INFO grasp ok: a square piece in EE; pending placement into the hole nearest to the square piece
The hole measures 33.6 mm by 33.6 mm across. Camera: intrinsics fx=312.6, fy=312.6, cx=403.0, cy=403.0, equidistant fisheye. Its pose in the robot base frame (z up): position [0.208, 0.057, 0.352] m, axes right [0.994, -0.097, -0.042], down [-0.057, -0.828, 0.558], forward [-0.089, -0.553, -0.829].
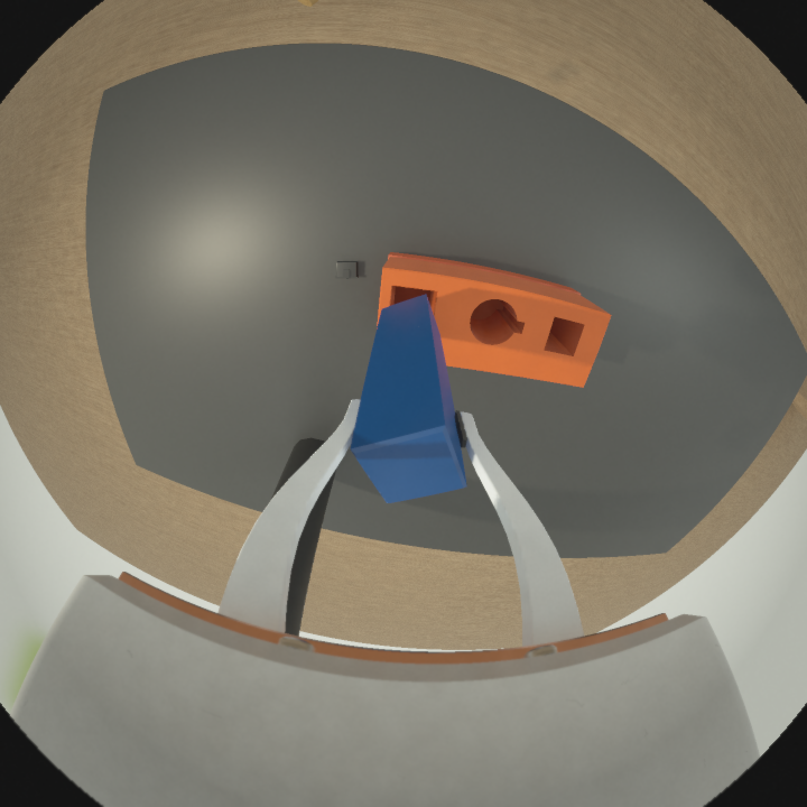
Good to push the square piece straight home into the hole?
No. Swing the square piece's tail end 2.8° towards the camera, pivoting on its leading end. Roll it 26.6° clockwise, as seen from its tail end. Then slide it straight in.
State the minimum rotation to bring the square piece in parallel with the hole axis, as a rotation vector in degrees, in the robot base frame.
[-3, -1, 0]
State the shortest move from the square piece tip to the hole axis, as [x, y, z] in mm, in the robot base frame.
[-0.1, -0.2, 0.0]
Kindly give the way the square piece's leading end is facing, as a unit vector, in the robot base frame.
[-0.02, 0.05, -1.00]
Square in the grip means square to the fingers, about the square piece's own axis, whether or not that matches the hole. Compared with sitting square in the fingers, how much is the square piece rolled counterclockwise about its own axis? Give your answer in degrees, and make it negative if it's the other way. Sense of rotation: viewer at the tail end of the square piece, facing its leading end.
26.6
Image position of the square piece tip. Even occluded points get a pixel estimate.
[411, 321]
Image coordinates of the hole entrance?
[412, 309]
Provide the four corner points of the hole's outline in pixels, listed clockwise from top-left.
[392, 285], [437, 291], [430, 333], [387, 327]
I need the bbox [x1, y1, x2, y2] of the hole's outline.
[387, 285, 437, 333]
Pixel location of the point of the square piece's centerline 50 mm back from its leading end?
[411, 355]
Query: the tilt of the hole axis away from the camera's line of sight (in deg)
16.8°
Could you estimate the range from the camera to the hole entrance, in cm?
23.9 cm
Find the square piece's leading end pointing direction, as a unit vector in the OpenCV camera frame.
[0.02, -0.60, 0.80]
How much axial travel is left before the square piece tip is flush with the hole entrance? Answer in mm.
Unclear from this far: about 6 to 31 mm. A closer look would settle it.
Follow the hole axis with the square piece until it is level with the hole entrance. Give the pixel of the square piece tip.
[412, 309]
